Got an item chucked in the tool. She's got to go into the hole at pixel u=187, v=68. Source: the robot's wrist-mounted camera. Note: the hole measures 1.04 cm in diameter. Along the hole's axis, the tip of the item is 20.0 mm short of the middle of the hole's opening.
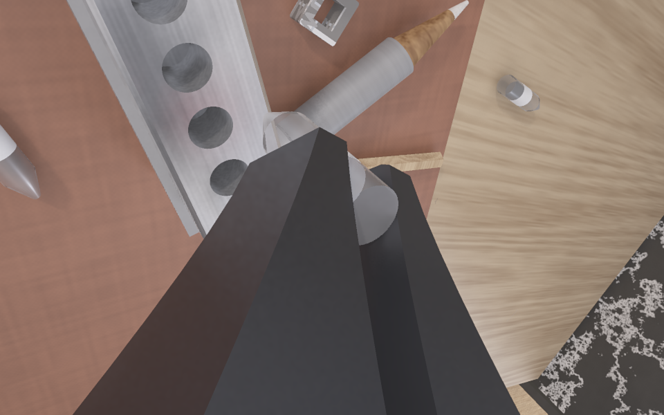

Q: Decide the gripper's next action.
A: Tilt the item's rear end 2° down in the image, pivoting on its tip. Move the item 0.85 cm left and 0.43 cm up in the image. Then slide it straight in.
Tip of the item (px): (268, 118)
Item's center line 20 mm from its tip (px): (318, 166)
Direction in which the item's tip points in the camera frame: [-0.48, -0.51, 0.71]
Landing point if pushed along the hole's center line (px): (229, 79)
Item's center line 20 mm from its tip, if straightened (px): (320, 170)
